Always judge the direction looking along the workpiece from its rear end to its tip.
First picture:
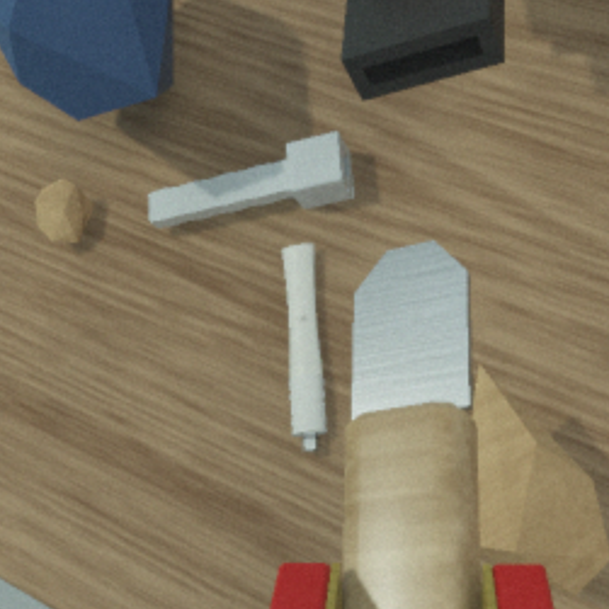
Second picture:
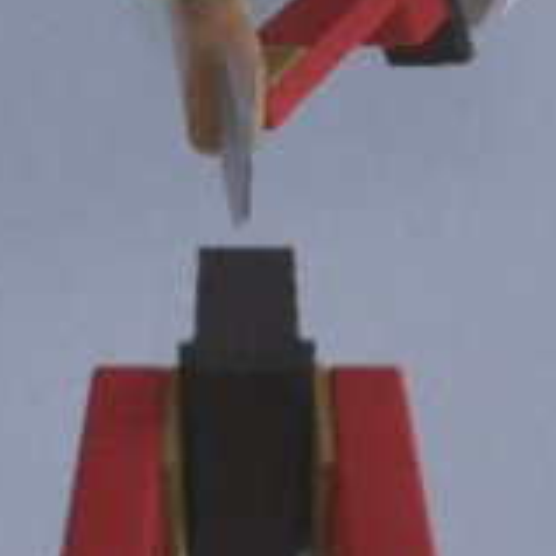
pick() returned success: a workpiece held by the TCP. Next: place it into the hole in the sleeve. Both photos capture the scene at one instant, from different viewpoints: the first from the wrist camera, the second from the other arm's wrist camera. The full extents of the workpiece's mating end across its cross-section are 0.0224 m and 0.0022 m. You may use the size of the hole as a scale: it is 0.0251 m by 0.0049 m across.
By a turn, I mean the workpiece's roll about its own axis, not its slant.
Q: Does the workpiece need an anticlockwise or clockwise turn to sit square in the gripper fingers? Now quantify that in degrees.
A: 22° clockwise

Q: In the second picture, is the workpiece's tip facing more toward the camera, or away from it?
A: Toward
